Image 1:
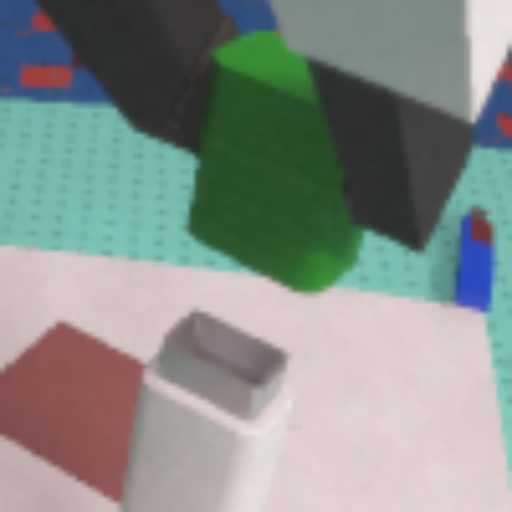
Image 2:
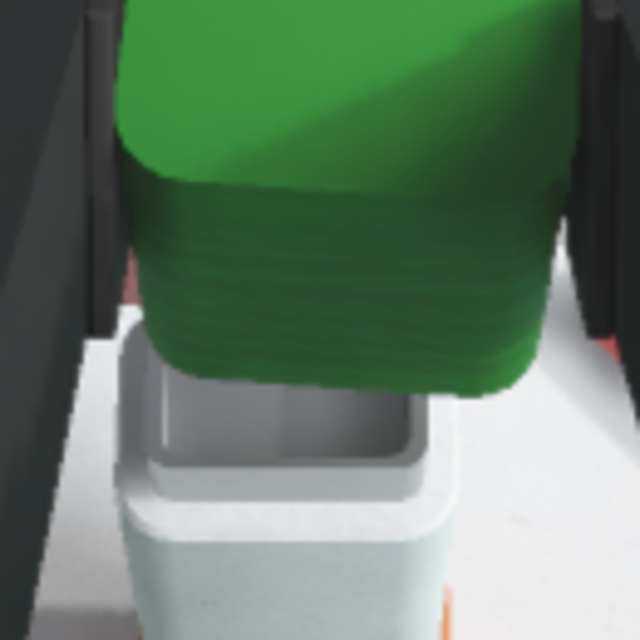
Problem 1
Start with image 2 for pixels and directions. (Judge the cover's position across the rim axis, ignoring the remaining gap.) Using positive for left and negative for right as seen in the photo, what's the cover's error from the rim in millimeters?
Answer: -4.4 mm
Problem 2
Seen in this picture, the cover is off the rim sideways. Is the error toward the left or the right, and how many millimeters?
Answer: Toward the right, 4.4 mm
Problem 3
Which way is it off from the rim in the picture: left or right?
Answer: Right
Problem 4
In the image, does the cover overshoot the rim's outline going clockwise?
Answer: Yes.
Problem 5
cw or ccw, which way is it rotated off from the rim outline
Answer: cw
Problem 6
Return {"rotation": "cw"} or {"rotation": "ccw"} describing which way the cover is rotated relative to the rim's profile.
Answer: {"rotation": "cw"}
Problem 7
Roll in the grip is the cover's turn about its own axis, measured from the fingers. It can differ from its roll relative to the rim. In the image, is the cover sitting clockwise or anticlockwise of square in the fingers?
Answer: clockwise
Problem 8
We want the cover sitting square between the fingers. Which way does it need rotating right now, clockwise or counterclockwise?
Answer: It needs rotating counterclockwise, by 4°.
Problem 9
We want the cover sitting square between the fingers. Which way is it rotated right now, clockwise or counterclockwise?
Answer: Right now it's rotated clockwise, by 4°.
